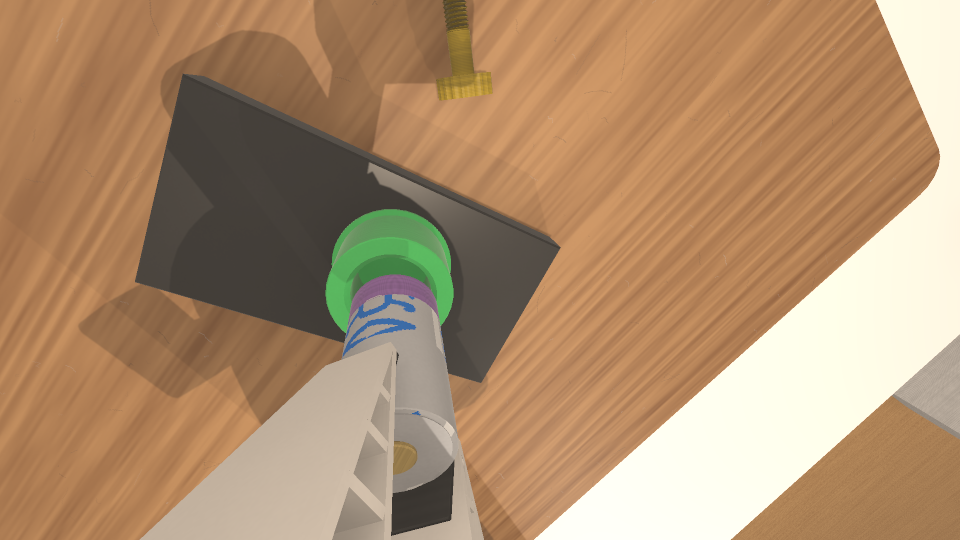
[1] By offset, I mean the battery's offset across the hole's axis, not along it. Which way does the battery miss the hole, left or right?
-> right
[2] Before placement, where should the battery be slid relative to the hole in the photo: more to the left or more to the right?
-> It should be slid more to the left.
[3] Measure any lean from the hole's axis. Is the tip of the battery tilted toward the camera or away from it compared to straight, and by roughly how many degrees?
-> Toward the camera, 5.7°
